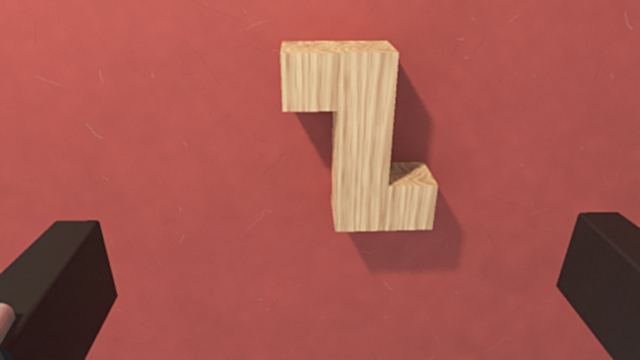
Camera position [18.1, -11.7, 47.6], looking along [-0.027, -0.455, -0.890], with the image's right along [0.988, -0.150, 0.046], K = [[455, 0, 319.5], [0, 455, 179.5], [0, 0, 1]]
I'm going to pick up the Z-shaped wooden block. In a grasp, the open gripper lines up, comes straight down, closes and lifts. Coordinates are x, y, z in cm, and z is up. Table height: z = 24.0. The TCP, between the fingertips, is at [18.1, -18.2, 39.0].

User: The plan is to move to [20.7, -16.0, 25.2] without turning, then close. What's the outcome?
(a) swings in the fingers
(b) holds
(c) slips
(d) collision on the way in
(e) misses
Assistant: b
